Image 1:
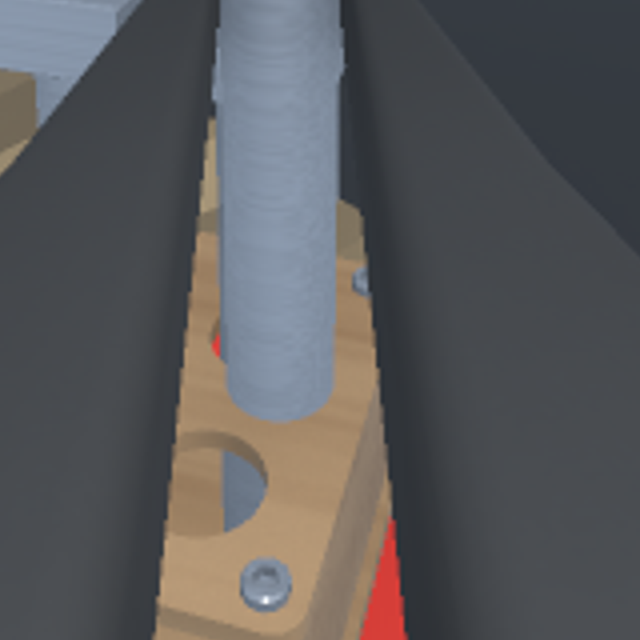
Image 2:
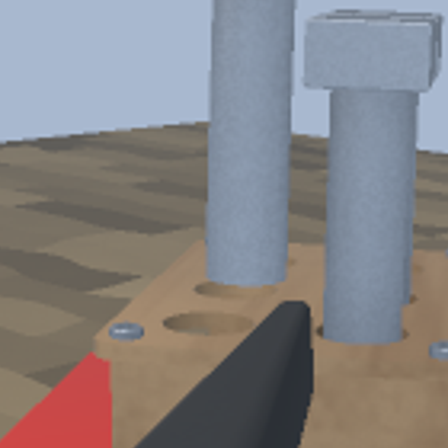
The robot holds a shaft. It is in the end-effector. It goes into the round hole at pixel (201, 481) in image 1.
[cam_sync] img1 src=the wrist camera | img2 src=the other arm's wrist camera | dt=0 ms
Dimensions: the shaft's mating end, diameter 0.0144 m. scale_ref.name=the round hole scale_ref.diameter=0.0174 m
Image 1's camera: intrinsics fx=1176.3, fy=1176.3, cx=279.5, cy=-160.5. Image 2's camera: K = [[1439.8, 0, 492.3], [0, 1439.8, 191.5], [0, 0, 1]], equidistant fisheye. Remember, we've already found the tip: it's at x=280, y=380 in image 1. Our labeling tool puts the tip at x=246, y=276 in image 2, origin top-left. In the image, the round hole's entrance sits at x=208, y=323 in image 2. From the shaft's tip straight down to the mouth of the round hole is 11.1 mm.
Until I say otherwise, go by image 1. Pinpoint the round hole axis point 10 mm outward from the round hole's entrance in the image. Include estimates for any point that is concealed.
x=200, y=419

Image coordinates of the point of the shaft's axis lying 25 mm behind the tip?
x=280, y=219

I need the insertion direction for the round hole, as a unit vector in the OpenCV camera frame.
[0.00, 0.96, 0.29]

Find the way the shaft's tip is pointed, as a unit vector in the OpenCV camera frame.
[0.00, 0.96, 0.29]

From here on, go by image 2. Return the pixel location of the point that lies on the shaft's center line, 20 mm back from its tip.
x=248, y=165

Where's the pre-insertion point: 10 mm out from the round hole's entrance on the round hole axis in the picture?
x=209, y=270

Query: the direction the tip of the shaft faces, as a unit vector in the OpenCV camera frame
[-0.05, 0.99, 0.15]

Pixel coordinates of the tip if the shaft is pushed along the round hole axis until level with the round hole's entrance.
x=245, y=337

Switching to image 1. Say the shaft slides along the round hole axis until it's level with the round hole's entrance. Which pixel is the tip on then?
x=280, y=447

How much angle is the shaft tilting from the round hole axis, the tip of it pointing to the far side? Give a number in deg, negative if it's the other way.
0

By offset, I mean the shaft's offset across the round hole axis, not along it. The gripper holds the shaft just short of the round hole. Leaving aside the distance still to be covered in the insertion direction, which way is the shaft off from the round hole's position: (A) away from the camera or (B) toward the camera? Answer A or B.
A

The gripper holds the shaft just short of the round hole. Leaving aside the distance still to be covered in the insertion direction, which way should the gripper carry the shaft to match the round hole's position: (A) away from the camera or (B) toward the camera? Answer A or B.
B

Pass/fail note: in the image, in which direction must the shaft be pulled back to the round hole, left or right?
Left

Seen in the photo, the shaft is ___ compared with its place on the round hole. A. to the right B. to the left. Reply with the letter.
A

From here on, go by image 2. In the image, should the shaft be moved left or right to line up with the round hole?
Left

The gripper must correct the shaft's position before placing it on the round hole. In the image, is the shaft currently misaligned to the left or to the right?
To the right
